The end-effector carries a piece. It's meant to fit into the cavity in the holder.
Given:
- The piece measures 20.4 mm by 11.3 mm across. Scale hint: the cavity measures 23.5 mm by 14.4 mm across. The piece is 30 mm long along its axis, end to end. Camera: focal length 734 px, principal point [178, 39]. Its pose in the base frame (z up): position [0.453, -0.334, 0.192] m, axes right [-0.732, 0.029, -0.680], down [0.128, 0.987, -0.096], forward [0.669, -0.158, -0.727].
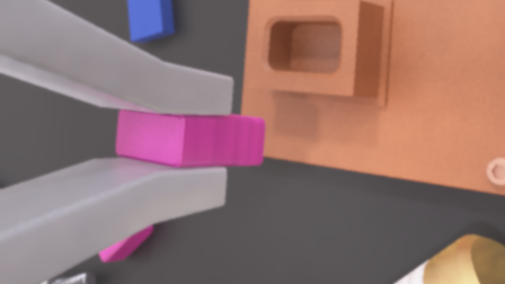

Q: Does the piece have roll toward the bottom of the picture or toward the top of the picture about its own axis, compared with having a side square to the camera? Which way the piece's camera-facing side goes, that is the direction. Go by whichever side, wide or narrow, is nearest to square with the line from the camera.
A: Down

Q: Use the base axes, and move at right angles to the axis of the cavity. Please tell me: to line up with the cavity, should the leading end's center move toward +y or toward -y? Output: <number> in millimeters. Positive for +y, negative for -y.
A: -25

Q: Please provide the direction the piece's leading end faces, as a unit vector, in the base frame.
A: [0.00, 0.01, -1.00]
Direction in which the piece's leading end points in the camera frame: [0.68, 0.11, 0.73]

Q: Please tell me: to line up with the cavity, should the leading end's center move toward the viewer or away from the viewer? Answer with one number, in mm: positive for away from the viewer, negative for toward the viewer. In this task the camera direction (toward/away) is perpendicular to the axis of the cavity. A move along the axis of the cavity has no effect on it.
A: -1
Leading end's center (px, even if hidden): [232, 137]

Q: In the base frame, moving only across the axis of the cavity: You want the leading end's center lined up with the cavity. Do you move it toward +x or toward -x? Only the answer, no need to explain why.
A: -x
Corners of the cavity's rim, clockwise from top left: [268, 19], [340, 20], [336, 74], [264, 69]

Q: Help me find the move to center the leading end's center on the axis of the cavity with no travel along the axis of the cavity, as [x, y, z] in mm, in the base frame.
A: [-4.2, -24.8, 0.0]

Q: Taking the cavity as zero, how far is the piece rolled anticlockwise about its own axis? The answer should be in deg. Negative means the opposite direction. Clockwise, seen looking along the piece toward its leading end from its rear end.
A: 0
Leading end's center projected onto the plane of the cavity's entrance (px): [292, 137]
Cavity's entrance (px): [300, 46]
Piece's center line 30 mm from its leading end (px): [146, 136]
